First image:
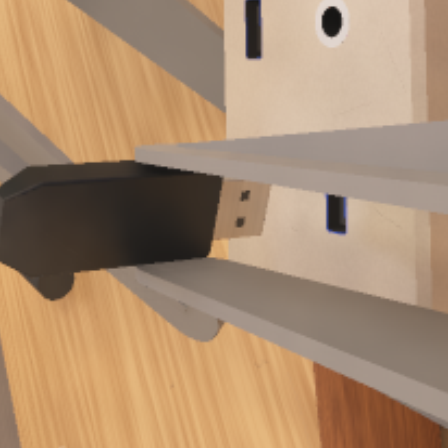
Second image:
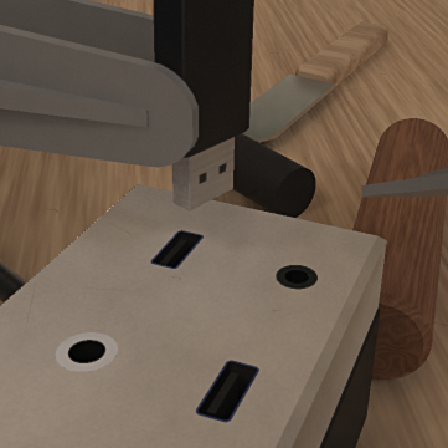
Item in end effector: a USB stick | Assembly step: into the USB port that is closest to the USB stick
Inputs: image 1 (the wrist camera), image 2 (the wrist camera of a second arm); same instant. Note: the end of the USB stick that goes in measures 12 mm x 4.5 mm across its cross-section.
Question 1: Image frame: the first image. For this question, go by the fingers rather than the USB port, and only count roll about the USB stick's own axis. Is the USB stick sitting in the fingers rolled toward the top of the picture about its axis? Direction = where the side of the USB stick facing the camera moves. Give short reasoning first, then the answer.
Across its leading end, its midline runs from [255, 230] to [266, 172]
Square in the fingers, that would run from [262, 233] to [260, 169]
So it's rolled about 19° toward the bottom of the picture
Answer: No
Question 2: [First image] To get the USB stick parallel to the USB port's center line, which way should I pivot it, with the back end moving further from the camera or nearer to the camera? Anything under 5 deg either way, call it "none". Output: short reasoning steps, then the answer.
Leading end at [261, 201]
50 mm back along its center line: [11, 223]
If it were straight, that would be at [12, 223]
The difference has a component of 1.3 px further from the camera
At about 2.25 px/mm, that's 1.3 / 2.25 = 0.6 mm
Its back end leans asin(0.6 / 50) = 1° that way, so its leading end points nearer to the camera
Answer: none
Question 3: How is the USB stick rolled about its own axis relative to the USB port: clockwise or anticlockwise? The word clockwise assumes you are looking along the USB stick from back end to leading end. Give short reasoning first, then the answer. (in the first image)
Across its leading end, its midline runs from [255, 230] to [266, 172]
Matched to the USB port, that would run from [262, 233] to [260, 169]
So it's rolled about 19° clockwise
Answer: Clockwise
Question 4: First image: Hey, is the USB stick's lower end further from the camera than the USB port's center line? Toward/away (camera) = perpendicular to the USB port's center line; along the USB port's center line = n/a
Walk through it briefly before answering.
The first image: leading end at [261, 201], USB port at [335, 198]
The second image: leading end at [203, 196], USB port at [177, 249]
Let g be the gap along the axis, d the offset away from the first image's camera, and s the offset downward in the first image
s ≈ -0.7 mm
In the first image it looks 13.6 mm out along the axis: 0.76 g + 0.64 d = 13.6
In the second image it looks 5.0 mm across the axis (right is positive): 0.95 d + 0.3 s = 5.0
Solving: g = 13.3 mm, d = 5.5 mm
Answer: Yes
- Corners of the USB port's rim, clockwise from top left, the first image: [326, 164], [344, 166], [345, 233], [327, 230]
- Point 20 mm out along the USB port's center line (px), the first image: [248, 206]
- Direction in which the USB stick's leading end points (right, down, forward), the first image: [0.90, -0.01, 0.44]
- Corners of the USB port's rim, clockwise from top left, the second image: [180, 231], [202, 236], [175, 268], [151, 262]
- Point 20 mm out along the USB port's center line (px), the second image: [175, 158]
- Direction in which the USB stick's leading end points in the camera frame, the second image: [-0.08, 0.87, 0.49]
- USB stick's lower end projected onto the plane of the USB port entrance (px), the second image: [203, 254]
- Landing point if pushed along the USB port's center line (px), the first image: [316, 196]
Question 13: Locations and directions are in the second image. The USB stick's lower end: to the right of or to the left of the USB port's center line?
Right
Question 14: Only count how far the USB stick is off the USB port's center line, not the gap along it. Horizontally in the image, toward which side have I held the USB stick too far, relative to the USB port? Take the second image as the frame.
The right.
